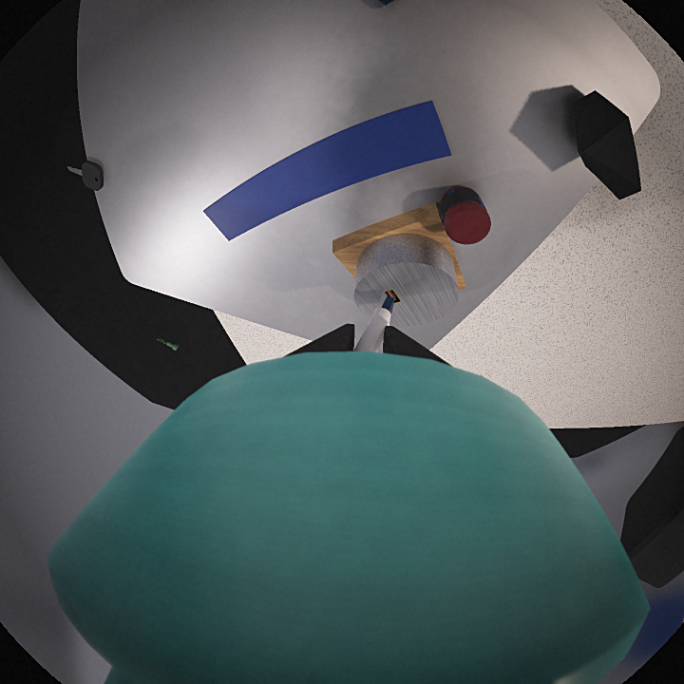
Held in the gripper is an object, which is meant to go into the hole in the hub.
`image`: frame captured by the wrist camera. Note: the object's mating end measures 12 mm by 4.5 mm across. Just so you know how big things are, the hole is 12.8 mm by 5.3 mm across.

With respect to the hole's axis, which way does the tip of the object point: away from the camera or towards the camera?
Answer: away

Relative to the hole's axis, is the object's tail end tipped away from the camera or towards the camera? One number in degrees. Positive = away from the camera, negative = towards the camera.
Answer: -8

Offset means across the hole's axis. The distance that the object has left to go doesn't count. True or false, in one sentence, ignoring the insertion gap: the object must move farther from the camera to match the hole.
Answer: True, it must move farther from the camera.

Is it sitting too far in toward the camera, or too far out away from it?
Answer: Too far in toward the camera

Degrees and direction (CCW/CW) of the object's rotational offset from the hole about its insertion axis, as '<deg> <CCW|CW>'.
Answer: 29 CW

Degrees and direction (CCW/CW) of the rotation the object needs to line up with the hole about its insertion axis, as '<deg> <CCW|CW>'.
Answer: 29 CCW

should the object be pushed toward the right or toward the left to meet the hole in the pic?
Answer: toward the right

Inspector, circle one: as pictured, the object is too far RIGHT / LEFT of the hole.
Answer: Left
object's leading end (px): (390, 303)
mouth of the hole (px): (392, 296)
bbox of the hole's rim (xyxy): [384, 289, 400, 303]
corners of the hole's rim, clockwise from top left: (384, 291), (392, 289), (400, 301), (393, 303)
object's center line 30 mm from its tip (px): (369, 343)
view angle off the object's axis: 50°
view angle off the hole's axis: 53°
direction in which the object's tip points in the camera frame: [0.44, -0.76, 0.47]

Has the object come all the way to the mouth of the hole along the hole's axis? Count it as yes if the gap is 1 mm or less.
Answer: no
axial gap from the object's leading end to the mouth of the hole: 7.6 mm
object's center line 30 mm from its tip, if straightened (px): (389, 350)
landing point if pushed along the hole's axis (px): (390, 293)
